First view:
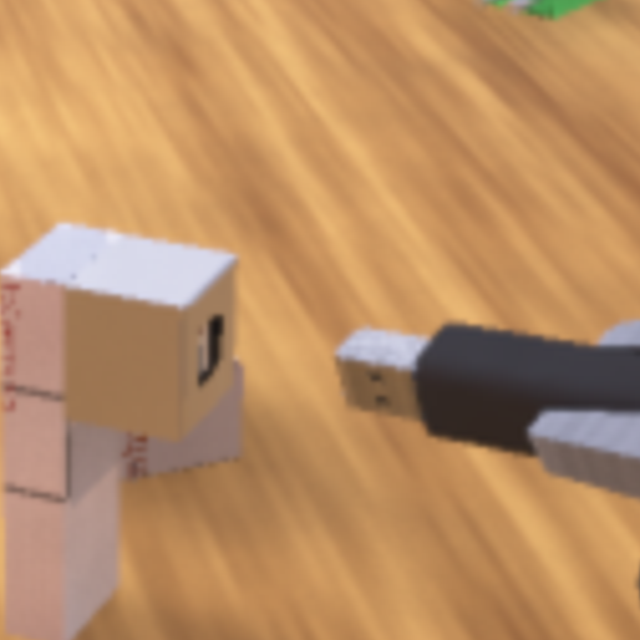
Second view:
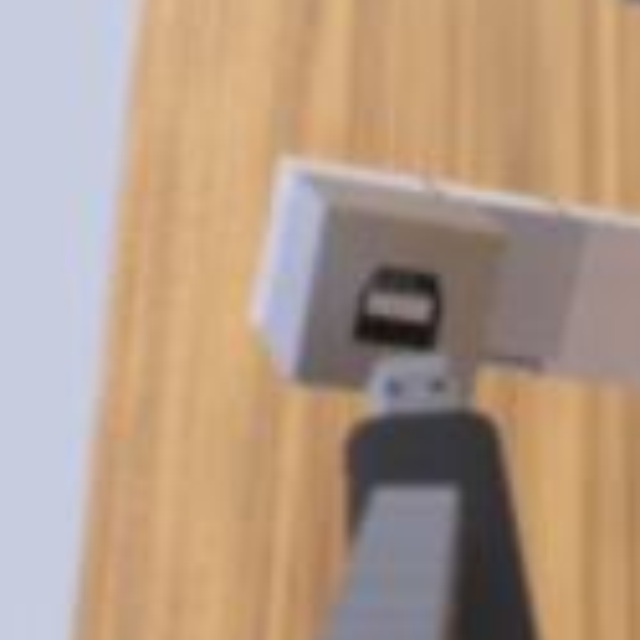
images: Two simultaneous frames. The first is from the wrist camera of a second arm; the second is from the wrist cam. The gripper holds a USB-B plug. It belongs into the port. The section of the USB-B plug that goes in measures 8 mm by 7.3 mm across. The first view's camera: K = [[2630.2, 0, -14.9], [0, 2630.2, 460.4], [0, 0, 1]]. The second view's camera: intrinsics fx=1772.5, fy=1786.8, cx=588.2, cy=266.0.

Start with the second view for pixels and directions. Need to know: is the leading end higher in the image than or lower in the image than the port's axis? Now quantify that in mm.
Lower, 1.8 mm
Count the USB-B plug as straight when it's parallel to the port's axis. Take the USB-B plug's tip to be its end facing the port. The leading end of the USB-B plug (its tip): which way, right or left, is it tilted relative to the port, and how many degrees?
Right, 10°
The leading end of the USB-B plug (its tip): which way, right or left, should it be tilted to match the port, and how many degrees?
Left, 10°
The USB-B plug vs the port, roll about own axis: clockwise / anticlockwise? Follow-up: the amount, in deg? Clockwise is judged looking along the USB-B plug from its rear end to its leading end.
Anticlockwise, 16 degrees
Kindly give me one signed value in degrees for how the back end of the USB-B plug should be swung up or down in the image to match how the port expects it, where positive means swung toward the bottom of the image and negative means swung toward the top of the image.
-12°
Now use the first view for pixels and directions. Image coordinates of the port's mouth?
[210, 348]
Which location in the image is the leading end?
[354, 363]
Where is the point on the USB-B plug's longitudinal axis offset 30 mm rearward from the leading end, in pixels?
[574, 403]
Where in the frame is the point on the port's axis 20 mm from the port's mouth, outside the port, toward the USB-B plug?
[361, 376]
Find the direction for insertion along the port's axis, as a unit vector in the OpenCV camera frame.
[-0.90, -0.19, 0.40]
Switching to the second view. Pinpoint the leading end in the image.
[414, 391]
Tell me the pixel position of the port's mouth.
[400, 308]
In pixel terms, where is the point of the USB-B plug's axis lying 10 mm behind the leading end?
[421, 453]
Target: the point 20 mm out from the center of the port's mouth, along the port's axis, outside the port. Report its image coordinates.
[451, 368]
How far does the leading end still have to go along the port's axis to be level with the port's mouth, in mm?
19.8 mm
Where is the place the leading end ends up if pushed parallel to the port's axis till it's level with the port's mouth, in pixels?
[367, 329]
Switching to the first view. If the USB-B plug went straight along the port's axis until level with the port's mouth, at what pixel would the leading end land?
[203, 335]
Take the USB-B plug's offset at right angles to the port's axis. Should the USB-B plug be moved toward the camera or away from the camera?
away from the camera
